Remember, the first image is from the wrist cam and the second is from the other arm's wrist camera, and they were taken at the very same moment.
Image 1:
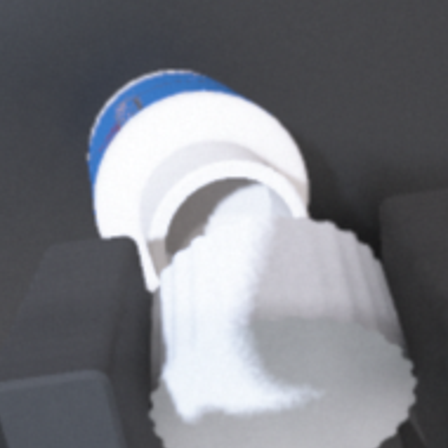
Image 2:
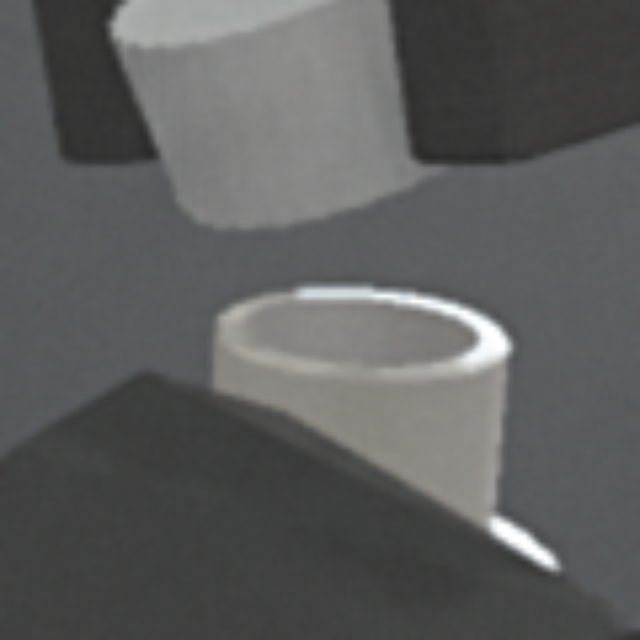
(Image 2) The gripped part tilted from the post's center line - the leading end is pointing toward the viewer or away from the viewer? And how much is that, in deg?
away, 8°
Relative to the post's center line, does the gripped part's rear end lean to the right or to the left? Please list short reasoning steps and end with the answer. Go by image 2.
Leading end at (356, 138)
10 mm back along its center line: (311, 17)
If it were straight, that would be at (364, 5)
The difference has a component of 52.6 px to the left
At about 13.53 px/mm, that's 52.6 / 13.53 = 3.9 mm
Its rear end leans asin(3.9 / 10) = 23° that way, so its leading end points to the right
So: left
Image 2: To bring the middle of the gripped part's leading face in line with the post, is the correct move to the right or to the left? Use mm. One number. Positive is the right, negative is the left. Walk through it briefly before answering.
Leading end at (356, 138), post at (361, 330)
Gap along the axis ≈ 15.8 mm
Pushed straight on, it lands at (343, 338)
Its miss has a component of 17.8 px to the left
Scale that way ≈ 12.84 px/mm
Offset = 17.8 / 12.84 = 1.4 mm
So: 1.4
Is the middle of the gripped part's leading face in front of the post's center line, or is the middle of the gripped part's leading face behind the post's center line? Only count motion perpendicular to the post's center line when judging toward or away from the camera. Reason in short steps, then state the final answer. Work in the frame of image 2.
Image 2: leading end at (356, 138), post at (361, 330)
Image 1: leading end at (270, 304), post at (232, 241)
Let g be the gap along the axis, d the offset away from image 2's camera, and s the offset to the right in image 2
s ≈ -1.4 mm
In image 2 it looks 14.4 mm out along the axis: 0.96 g + 0.29 d = 14.4
In image 1 it looks 8.8 mm out along the axis: 0.39 g - 0.86 d - 0.33 s = 8.8
Solving: g = 15.8 mm, d = -2.5 mm
So: in front
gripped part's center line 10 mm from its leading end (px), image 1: (279, 371)
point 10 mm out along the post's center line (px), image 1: (249, 267)
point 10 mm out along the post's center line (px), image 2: (370, 205)
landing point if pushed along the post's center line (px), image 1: (240, 259)
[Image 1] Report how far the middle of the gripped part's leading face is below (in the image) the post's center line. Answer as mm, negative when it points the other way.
2.7
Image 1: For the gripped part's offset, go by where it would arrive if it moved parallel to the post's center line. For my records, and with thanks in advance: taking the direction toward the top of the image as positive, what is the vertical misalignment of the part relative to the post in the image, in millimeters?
-2.7 mm
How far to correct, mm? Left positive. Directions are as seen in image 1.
1.2 mm
